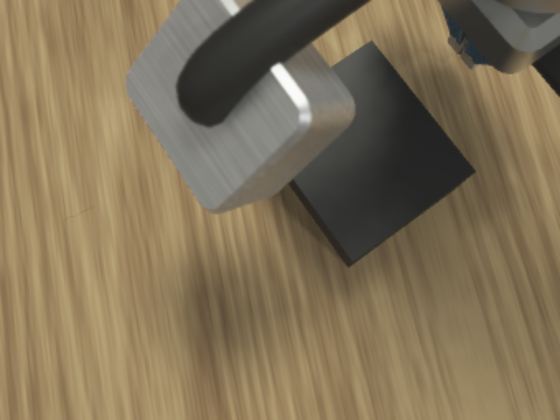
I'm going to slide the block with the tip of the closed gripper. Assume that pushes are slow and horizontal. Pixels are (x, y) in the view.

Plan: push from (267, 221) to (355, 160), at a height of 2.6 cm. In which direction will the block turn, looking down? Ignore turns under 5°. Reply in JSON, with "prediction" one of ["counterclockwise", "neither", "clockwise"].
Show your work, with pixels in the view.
In the view, it goes mostly right.
The center of mass is at (359, 158). Projected to the push's height, it's at (360, 154).
The push's line passes through the center of mass.
Pushing right, through the center of mass, slides it with almost no turn.
Answer: {"prediction": "neither"}
